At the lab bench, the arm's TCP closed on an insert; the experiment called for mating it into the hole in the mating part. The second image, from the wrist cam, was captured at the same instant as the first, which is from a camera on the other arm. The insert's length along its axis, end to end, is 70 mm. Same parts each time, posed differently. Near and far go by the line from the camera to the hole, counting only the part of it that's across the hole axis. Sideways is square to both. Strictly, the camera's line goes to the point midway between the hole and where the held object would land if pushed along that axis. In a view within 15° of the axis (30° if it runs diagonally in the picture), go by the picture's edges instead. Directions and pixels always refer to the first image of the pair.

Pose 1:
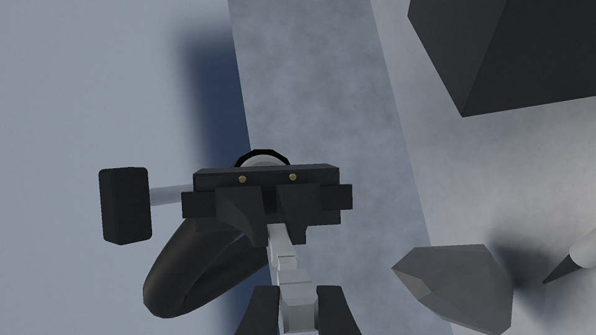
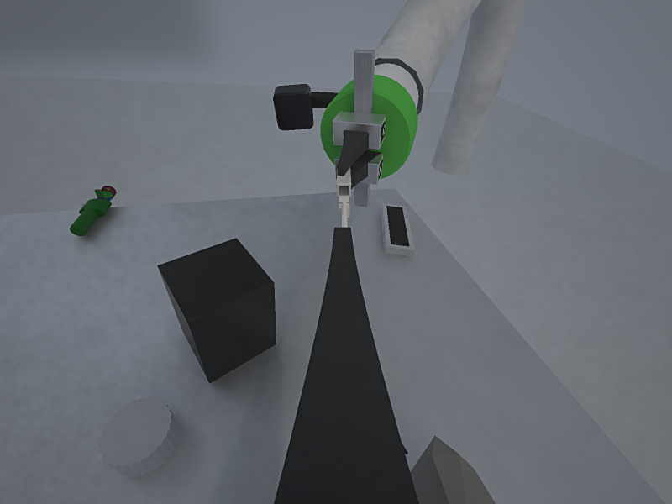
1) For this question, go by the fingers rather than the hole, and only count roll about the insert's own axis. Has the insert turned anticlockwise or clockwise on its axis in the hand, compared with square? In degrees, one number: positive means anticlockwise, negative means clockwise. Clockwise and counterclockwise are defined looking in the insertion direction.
0.0

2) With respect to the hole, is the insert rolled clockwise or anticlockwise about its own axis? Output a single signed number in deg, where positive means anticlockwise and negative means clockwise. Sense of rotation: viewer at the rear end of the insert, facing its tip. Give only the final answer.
0.0

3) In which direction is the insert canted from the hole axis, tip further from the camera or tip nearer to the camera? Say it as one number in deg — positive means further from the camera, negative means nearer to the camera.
0.0

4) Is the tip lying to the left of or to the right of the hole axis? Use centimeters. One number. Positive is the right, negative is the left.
0.00

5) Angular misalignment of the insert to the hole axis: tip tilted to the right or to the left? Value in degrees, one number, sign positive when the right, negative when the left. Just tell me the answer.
0.0
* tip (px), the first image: (288, 271)
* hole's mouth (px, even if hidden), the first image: (291, 283)
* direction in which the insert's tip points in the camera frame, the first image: [0.11, 0.07, -0.99]
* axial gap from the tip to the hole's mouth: 1.14 cm

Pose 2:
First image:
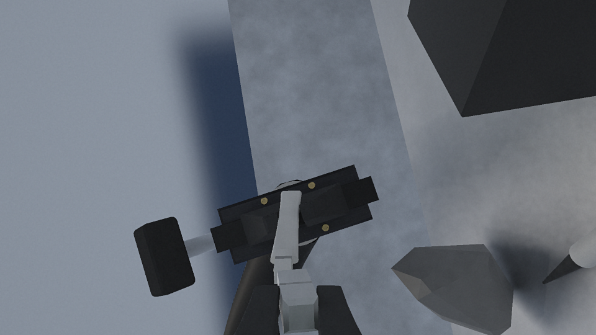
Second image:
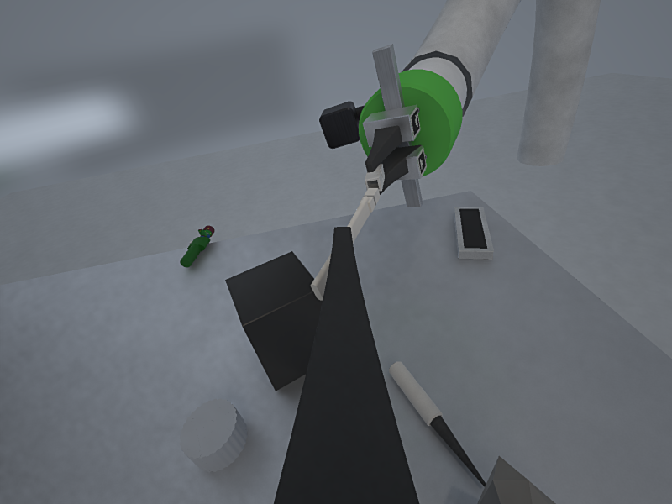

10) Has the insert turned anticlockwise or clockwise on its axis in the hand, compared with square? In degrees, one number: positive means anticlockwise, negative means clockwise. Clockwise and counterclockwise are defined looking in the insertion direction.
14.5

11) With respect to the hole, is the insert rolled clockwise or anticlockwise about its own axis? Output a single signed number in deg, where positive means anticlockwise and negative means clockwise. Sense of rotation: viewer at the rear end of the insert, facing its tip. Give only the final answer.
-1.0

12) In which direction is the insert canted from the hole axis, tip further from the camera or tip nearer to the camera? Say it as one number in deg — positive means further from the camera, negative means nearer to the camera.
13.5

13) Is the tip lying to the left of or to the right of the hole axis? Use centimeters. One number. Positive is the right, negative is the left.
-0.24

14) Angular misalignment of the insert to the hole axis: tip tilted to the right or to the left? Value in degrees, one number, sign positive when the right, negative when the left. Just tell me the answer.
-11.2
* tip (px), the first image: (282, 277)
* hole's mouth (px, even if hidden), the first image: (291, 283)
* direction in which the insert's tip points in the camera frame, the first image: [-0.03, 0.34, -0.94]
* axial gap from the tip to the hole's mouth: 1.47 cm

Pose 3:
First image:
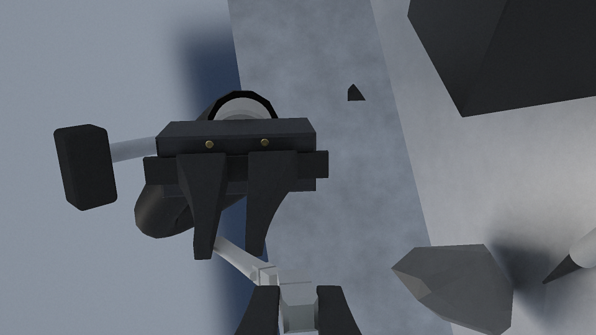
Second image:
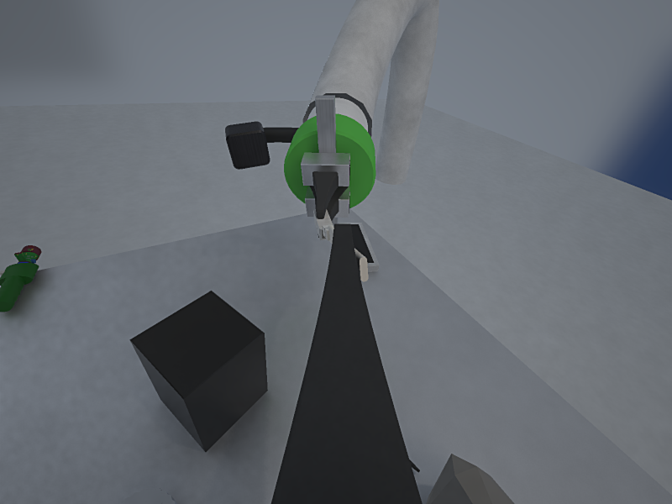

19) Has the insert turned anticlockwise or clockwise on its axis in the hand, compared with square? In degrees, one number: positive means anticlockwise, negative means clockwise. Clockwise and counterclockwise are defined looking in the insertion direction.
-0.4

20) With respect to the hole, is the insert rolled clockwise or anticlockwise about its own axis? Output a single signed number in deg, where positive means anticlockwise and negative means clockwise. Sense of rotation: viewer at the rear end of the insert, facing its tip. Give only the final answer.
0.0

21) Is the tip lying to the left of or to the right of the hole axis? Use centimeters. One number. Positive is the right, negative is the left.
-0.41

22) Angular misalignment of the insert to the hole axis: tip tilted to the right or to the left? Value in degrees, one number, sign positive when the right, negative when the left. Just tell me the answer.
20.5
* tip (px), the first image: (277, 283)
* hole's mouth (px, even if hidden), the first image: (291, 283)
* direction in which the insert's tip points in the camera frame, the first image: [0.45, 0.03, -0.89]
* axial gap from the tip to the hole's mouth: 0.15 cm

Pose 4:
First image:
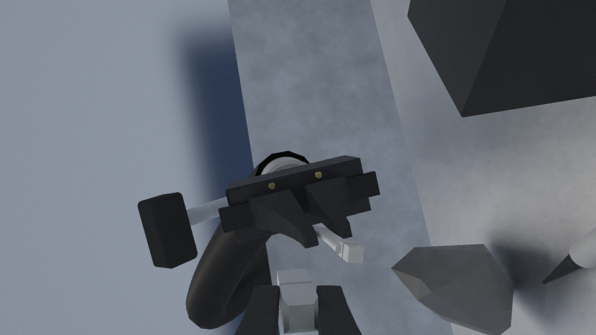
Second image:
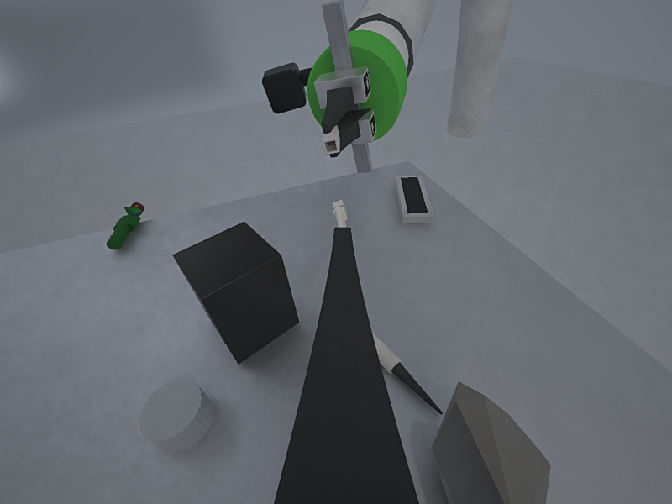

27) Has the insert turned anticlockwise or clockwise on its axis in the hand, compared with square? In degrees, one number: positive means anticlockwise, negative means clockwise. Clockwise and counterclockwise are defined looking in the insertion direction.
19.3

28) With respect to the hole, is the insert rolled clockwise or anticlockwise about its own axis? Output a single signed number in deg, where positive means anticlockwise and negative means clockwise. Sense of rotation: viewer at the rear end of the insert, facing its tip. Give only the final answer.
8.6

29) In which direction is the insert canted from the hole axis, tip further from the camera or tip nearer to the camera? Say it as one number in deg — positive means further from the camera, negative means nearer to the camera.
-3.1

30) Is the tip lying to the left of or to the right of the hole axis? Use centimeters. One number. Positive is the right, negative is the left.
2.26

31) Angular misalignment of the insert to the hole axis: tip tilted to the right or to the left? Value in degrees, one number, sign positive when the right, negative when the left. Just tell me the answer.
4.0
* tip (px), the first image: (355, 255)
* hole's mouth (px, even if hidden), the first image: (291, 283)
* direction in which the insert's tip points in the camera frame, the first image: [0.14, -0.01, -0.99]
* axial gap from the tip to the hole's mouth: 2.41 cm
